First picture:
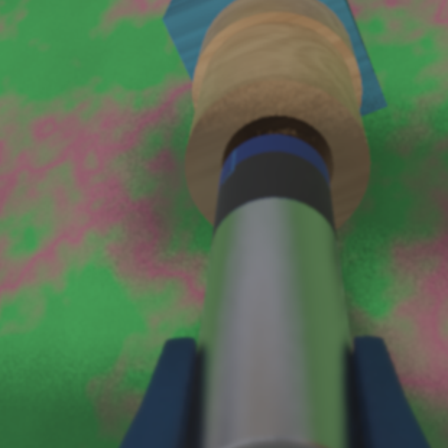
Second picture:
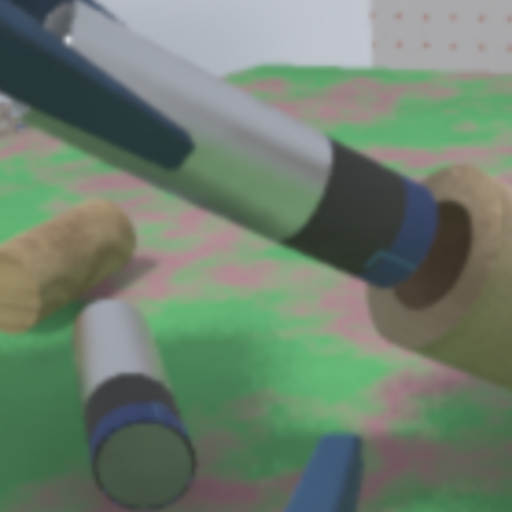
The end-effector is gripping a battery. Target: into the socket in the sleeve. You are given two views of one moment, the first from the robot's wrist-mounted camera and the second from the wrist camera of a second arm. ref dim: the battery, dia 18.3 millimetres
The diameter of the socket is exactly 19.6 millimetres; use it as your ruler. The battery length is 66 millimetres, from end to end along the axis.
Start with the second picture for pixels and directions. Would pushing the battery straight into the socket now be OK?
Yes. It's lined up and straight, so guide it straight in.
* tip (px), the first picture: (274, 183)
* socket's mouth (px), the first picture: (277, 167)
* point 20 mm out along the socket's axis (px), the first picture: (277, 226)
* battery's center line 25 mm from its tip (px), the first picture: (274, 269)
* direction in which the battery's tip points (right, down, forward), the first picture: [-0.03, -0.31, 0.95]
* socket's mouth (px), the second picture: (430, 254)
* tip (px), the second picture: (400, 236)
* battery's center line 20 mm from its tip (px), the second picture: (300, 188)
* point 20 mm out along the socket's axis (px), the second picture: (335, 207)
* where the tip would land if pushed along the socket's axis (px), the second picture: (430, 251)
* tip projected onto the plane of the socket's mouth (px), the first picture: (274, 165)
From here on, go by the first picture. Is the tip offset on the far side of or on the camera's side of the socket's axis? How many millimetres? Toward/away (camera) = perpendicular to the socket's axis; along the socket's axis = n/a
0.3 mm to the camera's side
